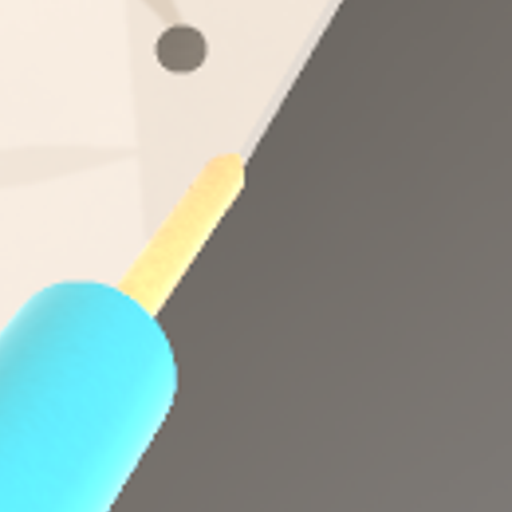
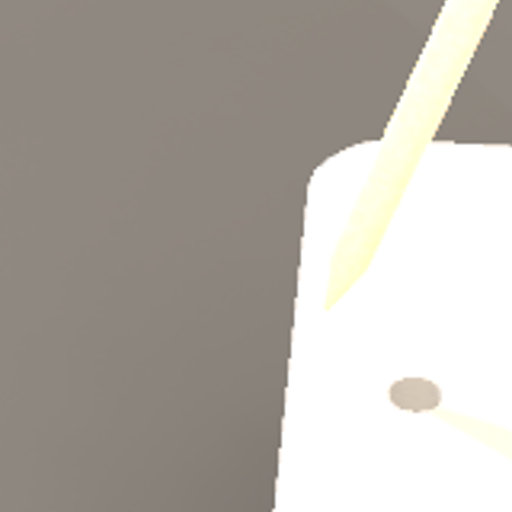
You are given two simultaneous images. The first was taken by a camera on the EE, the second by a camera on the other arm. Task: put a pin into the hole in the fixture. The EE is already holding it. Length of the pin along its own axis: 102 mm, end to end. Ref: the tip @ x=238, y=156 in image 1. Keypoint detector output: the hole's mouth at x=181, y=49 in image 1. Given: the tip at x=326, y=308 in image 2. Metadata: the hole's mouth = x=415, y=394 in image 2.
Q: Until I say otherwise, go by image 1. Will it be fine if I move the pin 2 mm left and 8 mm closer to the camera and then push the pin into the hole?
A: Not yet. Tilt the pin's tail end 17° right and 10° farther from the camera, pivoting on its tip. Then make that move, and push it straight in.
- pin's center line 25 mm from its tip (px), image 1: x=154, y=274
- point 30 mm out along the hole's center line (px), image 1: x=219, y=224
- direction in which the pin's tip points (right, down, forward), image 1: [0.33, -0.13, 0.94]
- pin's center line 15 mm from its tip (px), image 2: x=404, y=143
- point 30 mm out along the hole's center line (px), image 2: x=440, y=41
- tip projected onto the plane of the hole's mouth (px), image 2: x=324, y=352
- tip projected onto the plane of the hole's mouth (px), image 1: x=232, y=133
